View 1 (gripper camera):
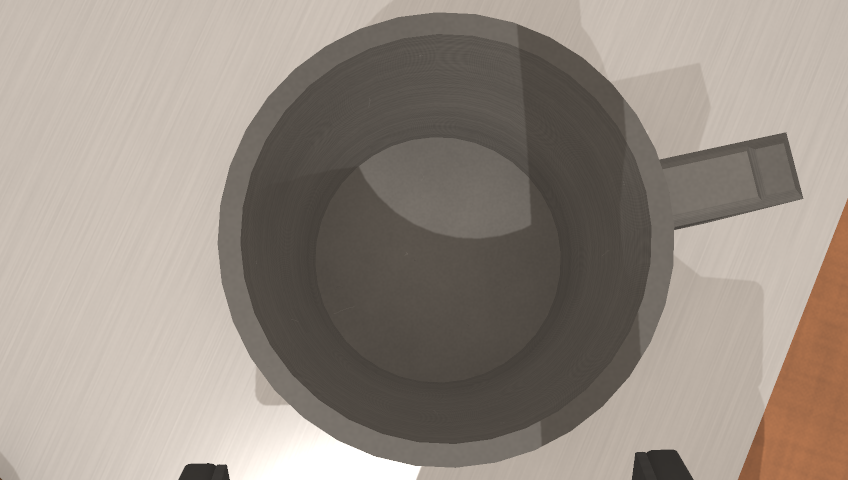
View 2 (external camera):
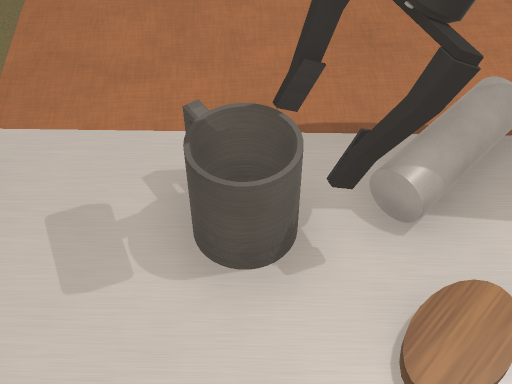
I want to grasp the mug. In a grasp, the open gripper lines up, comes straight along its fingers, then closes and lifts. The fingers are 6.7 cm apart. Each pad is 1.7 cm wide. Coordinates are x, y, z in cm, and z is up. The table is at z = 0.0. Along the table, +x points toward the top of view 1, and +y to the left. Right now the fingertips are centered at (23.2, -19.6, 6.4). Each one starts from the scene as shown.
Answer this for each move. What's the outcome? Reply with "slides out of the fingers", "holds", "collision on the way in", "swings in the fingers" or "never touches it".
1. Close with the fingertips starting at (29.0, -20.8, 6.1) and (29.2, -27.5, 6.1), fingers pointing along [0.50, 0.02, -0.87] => holds
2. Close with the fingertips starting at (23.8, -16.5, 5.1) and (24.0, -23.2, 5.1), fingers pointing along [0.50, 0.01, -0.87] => slides out of the fingers
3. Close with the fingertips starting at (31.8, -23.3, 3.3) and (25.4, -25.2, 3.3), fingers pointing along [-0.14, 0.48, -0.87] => holds
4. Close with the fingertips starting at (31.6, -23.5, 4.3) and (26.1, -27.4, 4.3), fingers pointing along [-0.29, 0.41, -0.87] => holds
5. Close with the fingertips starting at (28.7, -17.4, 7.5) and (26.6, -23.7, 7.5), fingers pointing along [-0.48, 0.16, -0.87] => collision on the way in
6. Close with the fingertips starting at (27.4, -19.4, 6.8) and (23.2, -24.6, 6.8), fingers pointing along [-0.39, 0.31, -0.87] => holds
